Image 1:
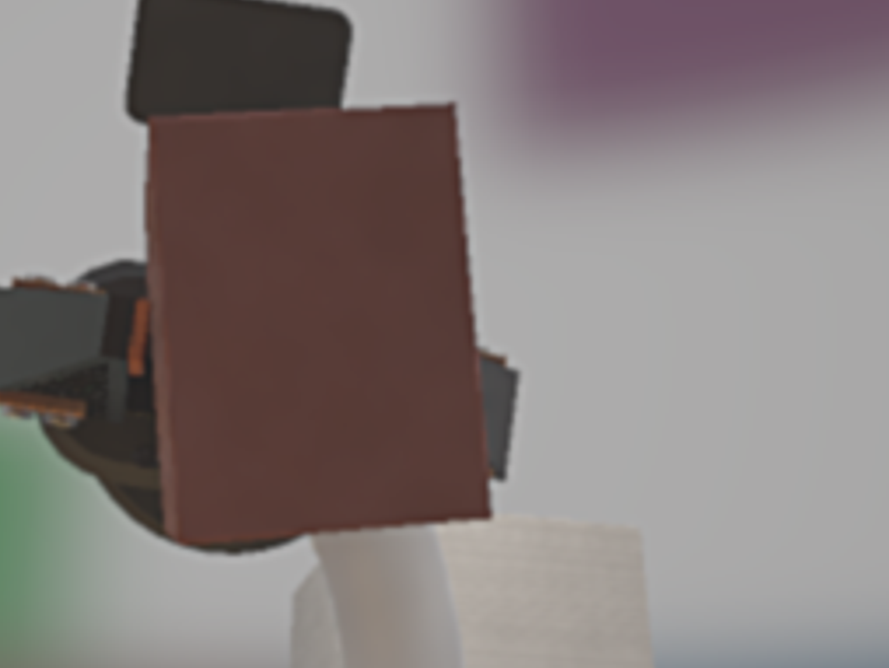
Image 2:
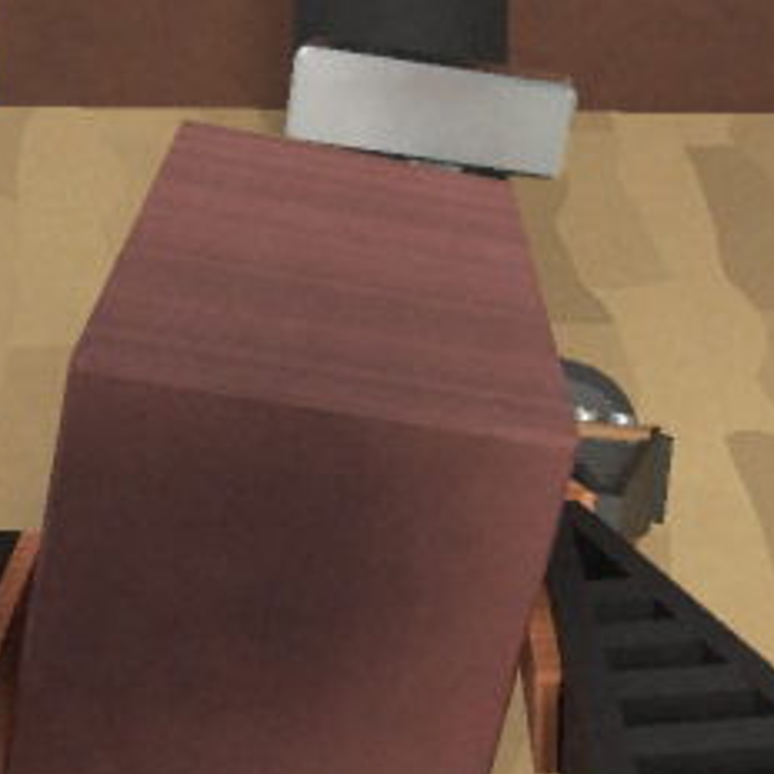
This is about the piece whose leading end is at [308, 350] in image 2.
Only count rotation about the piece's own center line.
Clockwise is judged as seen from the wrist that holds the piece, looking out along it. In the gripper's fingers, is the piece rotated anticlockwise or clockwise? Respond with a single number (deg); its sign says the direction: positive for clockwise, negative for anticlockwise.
13
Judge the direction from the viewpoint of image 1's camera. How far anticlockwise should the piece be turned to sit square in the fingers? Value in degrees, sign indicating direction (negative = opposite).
-13
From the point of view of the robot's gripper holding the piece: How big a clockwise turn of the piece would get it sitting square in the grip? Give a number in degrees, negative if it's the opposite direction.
-13
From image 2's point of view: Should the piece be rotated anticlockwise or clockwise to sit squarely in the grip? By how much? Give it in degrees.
13° anticlockwise
